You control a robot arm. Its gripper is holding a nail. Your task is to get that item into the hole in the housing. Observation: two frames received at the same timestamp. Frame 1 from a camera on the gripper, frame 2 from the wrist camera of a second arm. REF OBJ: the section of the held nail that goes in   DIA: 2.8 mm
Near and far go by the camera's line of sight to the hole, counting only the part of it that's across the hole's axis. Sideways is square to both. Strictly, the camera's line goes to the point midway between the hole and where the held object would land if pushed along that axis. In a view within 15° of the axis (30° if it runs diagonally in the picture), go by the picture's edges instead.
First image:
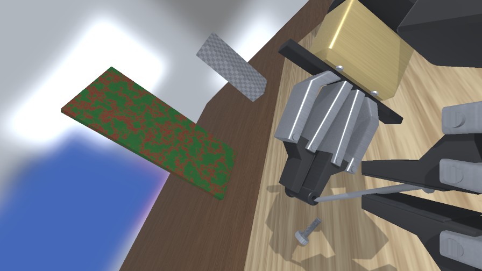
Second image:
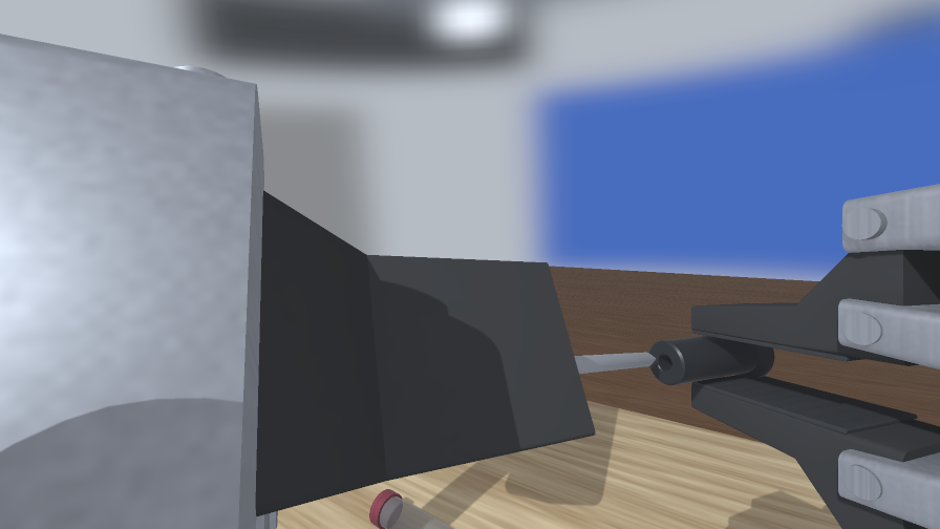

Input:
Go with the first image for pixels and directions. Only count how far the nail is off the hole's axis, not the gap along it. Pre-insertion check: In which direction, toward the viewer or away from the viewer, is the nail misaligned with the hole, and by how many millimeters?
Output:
Toward the viewer, 1 mm

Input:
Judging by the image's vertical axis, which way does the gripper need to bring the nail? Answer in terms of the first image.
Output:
Up

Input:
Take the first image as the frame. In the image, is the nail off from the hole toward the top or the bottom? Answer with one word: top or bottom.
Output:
bottom

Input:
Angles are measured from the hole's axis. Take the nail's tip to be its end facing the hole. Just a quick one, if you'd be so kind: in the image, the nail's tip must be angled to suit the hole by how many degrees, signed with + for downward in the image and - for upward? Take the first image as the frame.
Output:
-20°
